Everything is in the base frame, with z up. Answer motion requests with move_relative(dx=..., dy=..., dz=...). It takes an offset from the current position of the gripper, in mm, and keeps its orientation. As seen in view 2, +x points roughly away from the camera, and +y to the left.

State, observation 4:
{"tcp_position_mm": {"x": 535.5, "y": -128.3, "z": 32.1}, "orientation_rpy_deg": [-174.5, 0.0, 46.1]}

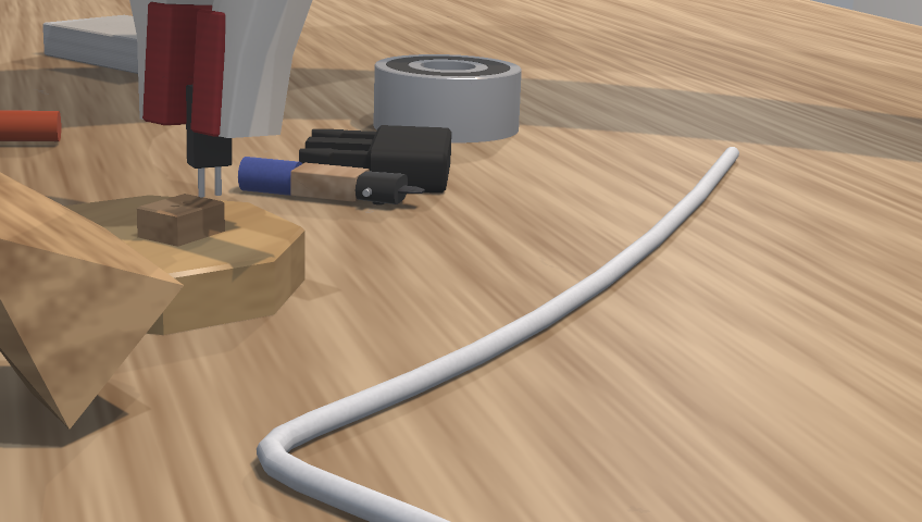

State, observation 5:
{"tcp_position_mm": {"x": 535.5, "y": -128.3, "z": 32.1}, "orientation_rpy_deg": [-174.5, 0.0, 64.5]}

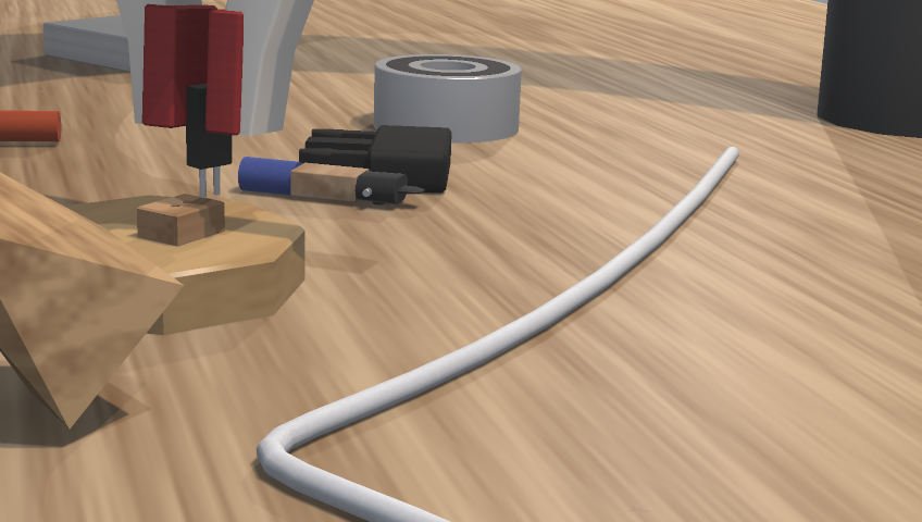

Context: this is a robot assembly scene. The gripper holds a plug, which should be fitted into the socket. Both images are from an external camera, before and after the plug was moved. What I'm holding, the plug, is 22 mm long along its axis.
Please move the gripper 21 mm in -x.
move_relative(dx=-21.0, dy=0.0, dz=0.0)
